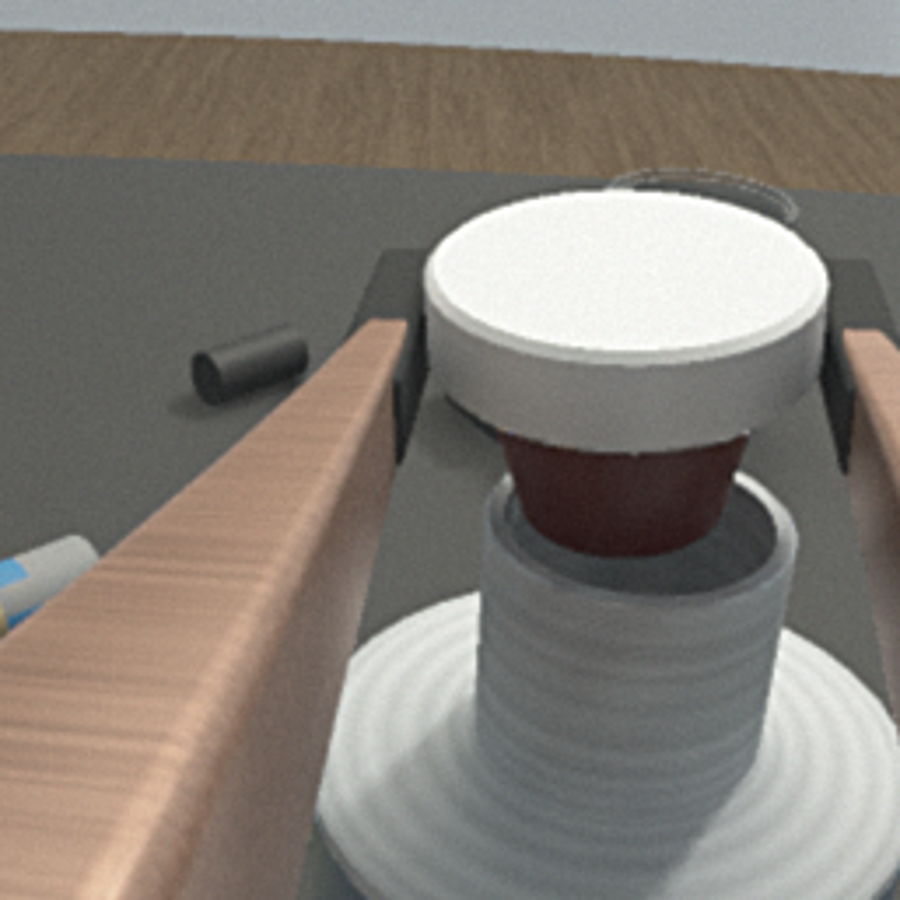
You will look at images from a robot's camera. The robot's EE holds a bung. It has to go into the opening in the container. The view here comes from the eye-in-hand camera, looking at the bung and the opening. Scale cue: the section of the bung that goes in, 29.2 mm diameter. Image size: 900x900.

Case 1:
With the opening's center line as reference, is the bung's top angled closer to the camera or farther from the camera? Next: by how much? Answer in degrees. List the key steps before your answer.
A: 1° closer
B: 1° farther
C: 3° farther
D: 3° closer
Leading end at [621, 500]
20 mm back along its center line: [624, 339]
If it were straight, that would be at [639, 336]
The difference has a component of 3.9 px closer to the camera
At about 3.96 px/mm, that's 3.9 / 3.96 = 1.0 mm
Its top leans asin(1.0 / 20) = 3° that way, so its leading end points farther from the camera
Final answer: D
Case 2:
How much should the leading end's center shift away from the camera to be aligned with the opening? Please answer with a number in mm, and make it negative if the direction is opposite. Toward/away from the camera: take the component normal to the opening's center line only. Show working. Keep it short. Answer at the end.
Leading end at [621, 500], opening at [641, 518]
Gap along the axis ≈ 1.1 mm
Pushed straight in, it lands at [621, 509]
Its miss has a component of 7.1 px farther from the camera
Scale that way ≈ 4.66 px/mm
Offset = 7.1 / 4.66 = 1.5 mm
Final answer: -1.5
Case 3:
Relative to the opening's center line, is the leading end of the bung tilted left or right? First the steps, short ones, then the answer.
Leading end at [621, 500]
20 mm back along its center line: [624, 339]
If it were straight, that would be at [639, 336]
The difference has a component of 14.5 px left
At about 9.62 px/mm, that's 14.5 / 9.62 = 1.5 mm
Its top leans asin(1.5 / 20) = 4° that way, so its leading end points right
Final answer: right
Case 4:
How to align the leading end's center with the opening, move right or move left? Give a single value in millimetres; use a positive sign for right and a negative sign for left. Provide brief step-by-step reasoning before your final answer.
Leading end at [621, 500], opening at [641, 518]
Gap along the axis ≈ 1.1 mm
Pushed straight in, it lands at [621, 509]
Its miss has a component of 21.7 px left
Scale that way ≈ 9.09 px/mm
Offset = 21.7 / 9.09 = 2.4 mm
Final answer: 2.4
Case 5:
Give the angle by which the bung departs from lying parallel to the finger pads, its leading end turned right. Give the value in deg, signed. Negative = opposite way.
0
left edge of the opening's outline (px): [505, 502]
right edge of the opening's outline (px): [777, 533]
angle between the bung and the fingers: 87°
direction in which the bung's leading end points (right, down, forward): [-0.02, 0.90, 0.43]
